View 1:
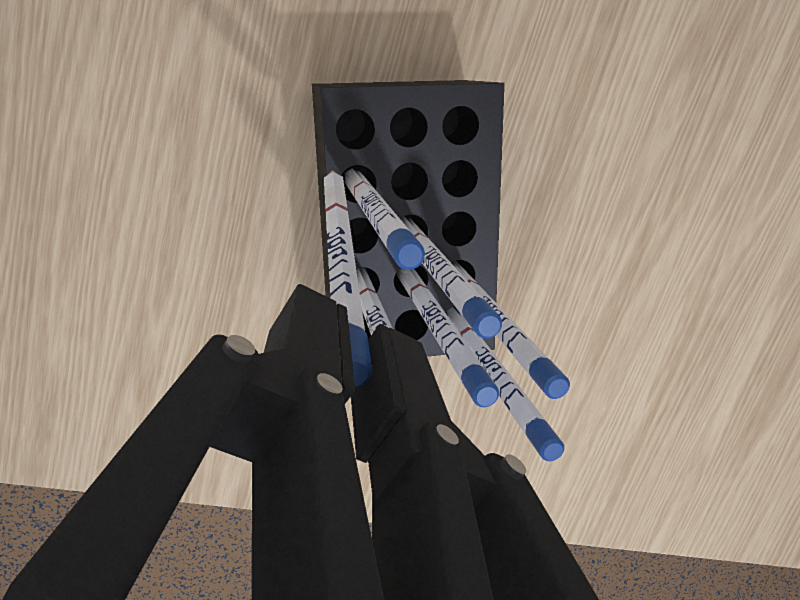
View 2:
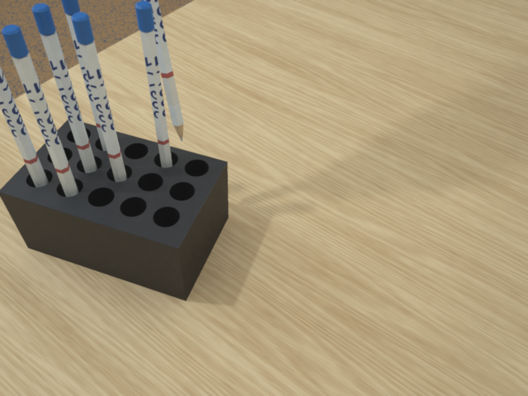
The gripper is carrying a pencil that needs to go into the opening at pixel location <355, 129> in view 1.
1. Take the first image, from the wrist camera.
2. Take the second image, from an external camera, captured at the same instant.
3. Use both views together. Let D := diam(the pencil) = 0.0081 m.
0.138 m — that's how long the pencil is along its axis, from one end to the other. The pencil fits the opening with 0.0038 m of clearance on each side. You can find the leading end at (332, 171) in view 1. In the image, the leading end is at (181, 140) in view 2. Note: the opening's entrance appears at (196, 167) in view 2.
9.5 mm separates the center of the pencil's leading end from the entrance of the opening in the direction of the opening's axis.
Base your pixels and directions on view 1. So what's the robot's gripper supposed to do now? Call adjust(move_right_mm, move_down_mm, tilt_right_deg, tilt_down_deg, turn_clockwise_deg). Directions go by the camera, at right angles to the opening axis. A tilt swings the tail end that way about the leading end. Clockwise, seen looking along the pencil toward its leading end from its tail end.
adjust(10.6, -14.8, 4, -8, 0)
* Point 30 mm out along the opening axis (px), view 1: (365, 137)
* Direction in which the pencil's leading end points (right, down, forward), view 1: [-0.12, -0.48, 0.87]
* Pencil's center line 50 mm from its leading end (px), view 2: (166, 71)
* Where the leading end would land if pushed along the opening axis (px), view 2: (183, 151)
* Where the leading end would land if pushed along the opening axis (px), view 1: (330, 168)
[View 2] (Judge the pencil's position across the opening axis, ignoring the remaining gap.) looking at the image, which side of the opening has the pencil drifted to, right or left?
left
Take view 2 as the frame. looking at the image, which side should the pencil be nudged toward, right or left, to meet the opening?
right
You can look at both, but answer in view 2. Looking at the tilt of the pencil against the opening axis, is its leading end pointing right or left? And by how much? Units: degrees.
Right, 5°
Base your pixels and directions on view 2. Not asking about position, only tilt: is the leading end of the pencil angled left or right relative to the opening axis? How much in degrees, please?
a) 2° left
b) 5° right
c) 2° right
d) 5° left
b
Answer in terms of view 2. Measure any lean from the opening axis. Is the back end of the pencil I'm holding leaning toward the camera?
No.
